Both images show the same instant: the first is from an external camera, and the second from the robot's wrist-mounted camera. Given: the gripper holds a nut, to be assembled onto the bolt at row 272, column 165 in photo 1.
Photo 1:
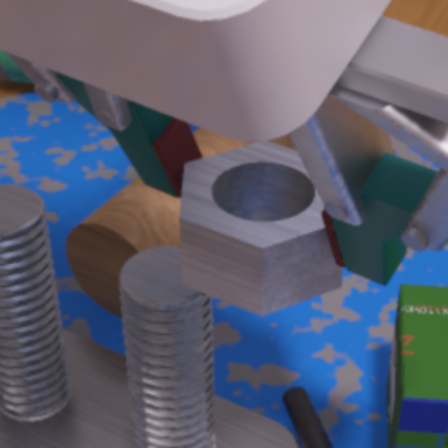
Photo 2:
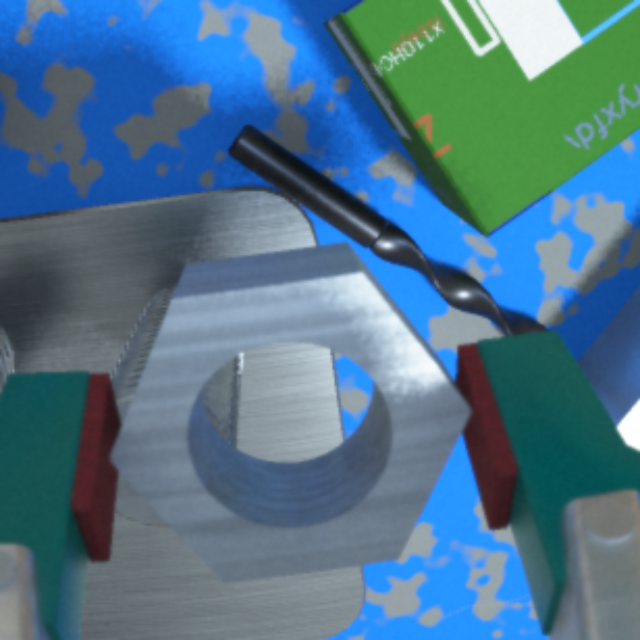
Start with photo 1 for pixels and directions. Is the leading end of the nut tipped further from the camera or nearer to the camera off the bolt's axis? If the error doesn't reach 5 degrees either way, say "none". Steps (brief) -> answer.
If it were straight, the nut would be seen about 52° from end-on
It's seen about 52° from end-on
Its rear end leans 52 - 52 = 0°
Answer: none
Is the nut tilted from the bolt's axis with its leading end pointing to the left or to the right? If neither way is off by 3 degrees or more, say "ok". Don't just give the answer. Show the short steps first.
Leading end at (262, 258)
10 mm back along its center line: (262, 219)
If it were straight, that would be at (262, 219)
The difference has a component of 0.0 px to the right
At about 4.96 px/mm, that's 0.0 / 4.96 = 0.0 mm
Its rear end leans asin(0.0 / 10) = 0° that way
Answer: ok
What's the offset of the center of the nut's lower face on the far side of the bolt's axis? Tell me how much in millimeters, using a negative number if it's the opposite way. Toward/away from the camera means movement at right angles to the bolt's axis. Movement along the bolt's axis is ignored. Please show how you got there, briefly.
Photo 1: leading end at (262, 258), bolt at (165, 272)
Photo 2: leading end at (286, 383), bolt at (157, 462)
Let g be the gap along the axis, d the offset away from photo 1's camera, and s the offset to the right in photo 1
s ≈ 20.3 mm
In photo 1 it looks 1.9 mm out along the axis: 0.78 g + 0.63 d - 0.04 s = 1.9
In photo 2 it looks -12.8 mm out along the axis: 0.43 g - 0.51 d - 0.75 s = -12.8
Solving: g = 4.4 mm, d = -1.1 mm
Answer: -1.1
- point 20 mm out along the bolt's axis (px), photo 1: (160, 194)
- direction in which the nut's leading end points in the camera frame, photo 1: [-0.03, 0.73, 0.68]
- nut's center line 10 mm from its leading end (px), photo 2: (288, 414)
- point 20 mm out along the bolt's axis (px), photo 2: (137, 538)
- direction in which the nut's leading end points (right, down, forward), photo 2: [-0.04, -0.04, 1.00]
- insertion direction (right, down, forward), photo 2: [-0.04, -0.04, 1.00]
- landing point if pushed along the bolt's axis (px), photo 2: (285, 372)
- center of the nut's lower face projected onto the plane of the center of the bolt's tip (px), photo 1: (261, 275)
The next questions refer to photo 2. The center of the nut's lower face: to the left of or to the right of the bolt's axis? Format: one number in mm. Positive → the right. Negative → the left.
14.5
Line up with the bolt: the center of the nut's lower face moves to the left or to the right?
left
